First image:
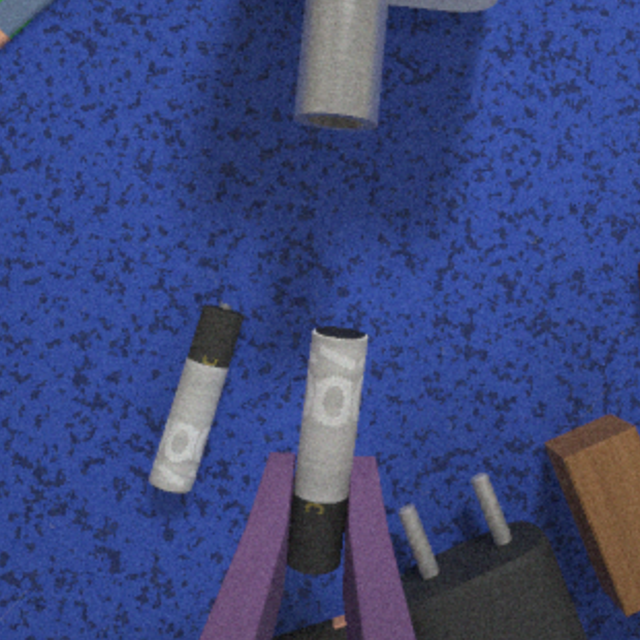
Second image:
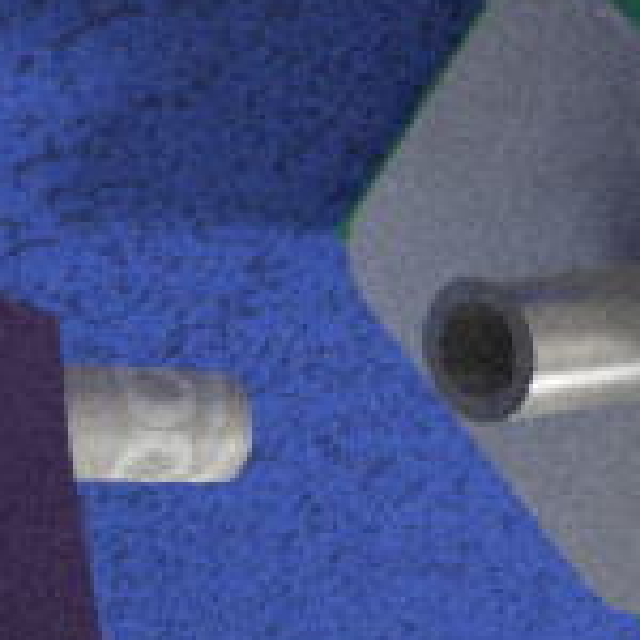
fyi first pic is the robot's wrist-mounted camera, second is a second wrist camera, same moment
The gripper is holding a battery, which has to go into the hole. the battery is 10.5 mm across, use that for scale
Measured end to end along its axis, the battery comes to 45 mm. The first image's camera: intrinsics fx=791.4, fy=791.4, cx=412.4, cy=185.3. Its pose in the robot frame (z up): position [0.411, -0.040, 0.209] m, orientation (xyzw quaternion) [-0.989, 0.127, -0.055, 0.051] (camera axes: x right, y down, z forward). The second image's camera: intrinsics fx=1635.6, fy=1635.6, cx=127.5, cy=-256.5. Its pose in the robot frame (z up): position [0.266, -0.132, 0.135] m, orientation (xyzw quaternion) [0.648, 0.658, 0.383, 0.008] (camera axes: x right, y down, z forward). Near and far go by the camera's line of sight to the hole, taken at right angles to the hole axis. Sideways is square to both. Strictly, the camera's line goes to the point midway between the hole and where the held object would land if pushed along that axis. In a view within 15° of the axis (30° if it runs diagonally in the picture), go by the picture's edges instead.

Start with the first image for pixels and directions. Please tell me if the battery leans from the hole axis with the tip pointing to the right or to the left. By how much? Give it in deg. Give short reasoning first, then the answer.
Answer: Tip at (340, 332)
30 mm back along its center line: (321, 489)
If it were straight, that would be at (326, 497)
The difference has a component of 5.1 px to the left
At about 5.38 px/mm, that's 5.1 / 5.38 = 0.9 mm
Its rear end leans asin(0.9 / 30) = 2° that way, so its tip points to the right
Answer: right, 2 degrees
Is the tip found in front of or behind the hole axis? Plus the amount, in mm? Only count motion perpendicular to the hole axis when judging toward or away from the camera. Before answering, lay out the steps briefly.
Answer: The first image: tip at (340, 332), hole at (335, 122)
The second image: tip at (222, 426), hole at (476, 349)
Let g be the gap along the axis, d the offset away from the first image's camera, and s the offset to the right in the first image
s ≈ 4.5 mm
In the first image it looks 39.2 mm out along the axis: 0.98 g + 0.19 d = 39.2
In the second image it looks 4.2 mm across the axis (down is positive): -0.79 d + 0.61 s = 4.2
Solving: g = 40.4 mm, d = -1.8 mm
Answer: in front, 1.8 mm
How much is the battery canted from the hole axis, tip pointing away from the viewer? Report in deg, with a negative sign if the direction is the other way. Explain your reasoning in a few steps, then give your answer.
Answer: If it were straight, the battery would be seen about 94° from end-on
It's seen about 102° from end-on
Its rear end leans 102 - 94 = 8° away from the viewer, so its tip points toward the viewer
Answer: -8
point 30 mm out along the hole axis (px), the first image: (321, 275)
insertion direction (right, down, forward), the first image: [0.08, -0.99, 0.12]
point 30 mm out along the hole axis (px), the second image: (302, 371)
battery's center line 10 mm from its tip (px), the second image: (144, 423)
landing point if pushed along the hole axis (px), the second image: (467, 389)
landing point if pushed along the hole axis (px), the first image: (358, 122)
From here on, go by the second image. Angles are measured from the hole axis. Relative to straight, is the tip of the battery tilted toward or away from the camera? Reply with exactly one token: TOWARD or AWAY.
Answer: TOWARD
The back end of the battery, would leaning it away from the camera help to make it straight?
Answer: No
